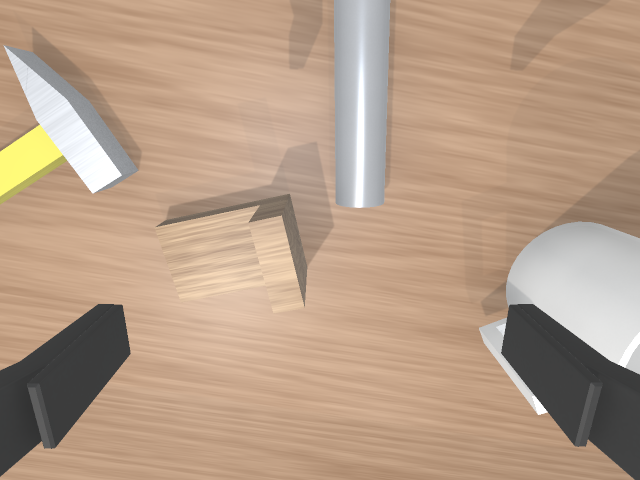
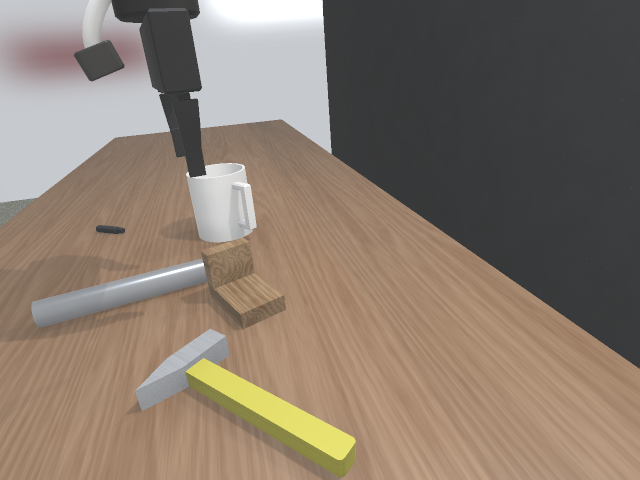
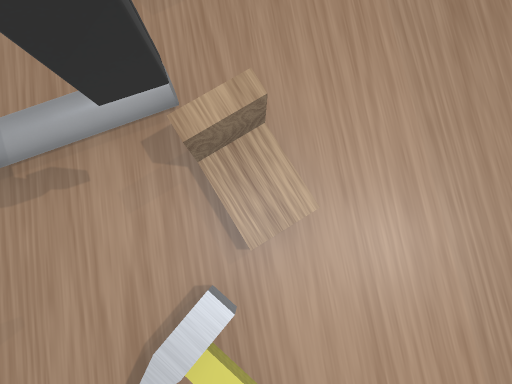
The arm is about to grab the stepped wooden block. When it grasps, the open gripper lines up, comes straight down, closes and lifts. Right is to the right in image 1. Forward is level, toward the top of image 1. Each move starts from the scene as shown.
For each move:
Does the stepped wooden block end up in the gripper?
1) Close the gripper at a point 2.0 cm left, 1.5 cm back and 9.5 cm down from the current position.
Yes
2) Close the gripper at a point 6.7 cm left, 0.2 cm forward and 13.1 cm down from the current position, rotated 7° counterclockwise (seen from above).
No
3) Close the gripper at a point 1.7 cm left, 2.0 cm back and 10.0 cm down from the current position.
Yes
